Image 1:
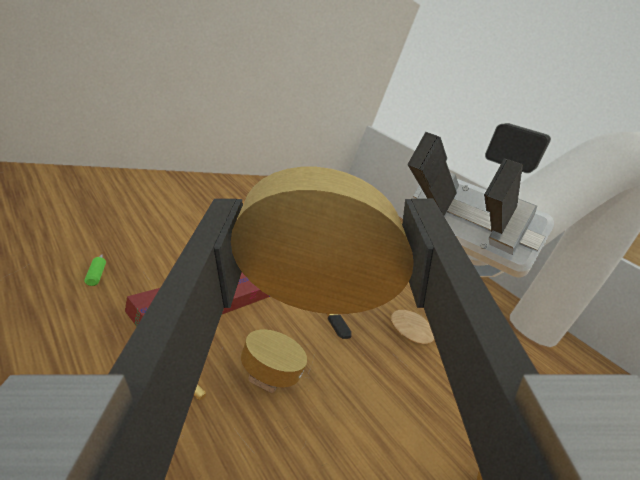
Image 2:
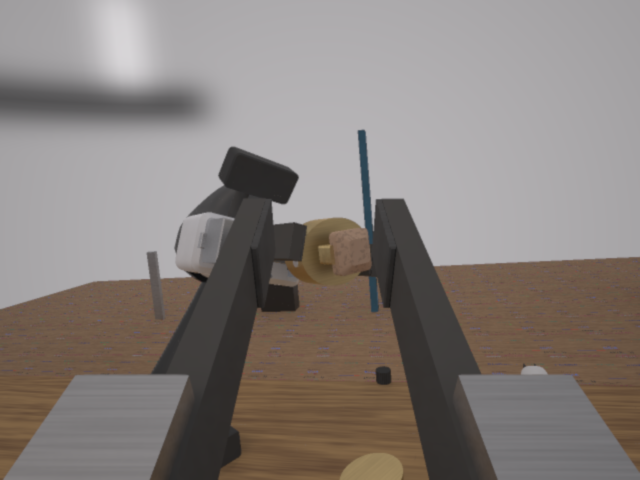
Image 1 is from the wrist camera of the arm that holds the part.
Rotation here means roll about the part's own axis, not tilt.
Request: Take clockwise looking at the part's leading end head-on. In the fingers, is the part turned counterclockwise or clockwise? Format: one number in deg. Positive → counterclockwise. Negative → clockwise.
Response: 19
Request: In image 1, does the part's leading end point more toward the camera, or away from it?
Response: away
